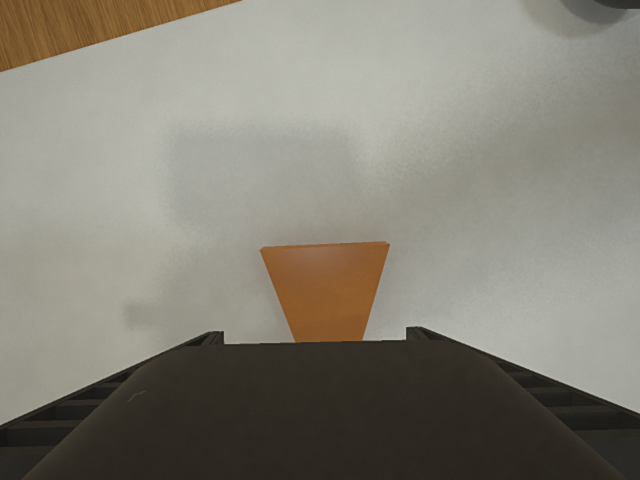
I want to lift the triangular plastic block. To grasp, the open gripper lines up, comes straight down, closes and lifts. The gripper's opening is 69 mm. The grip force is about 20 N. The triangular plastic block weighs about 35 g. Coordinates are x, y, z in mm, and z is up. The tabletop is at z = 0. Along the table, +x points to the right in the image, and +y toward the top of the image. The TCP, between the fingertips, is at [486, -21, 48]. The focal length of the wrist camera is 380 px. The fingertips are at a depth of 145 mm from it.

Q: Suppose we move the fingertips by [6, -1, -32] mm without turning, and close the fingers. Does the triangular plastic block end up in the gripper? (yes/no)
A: no

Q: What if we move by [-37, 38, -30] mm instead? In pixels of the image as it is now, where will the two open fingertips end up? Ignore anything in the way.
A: [154, 231] and [309, 228]

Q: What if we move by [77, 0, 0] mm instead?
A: [425, 337] and [603, 332]

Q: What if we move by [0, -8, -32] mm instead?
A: [240, 330] and [388, 326]

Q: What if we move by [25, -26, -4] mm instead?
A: [292, 397] and [465, 392]
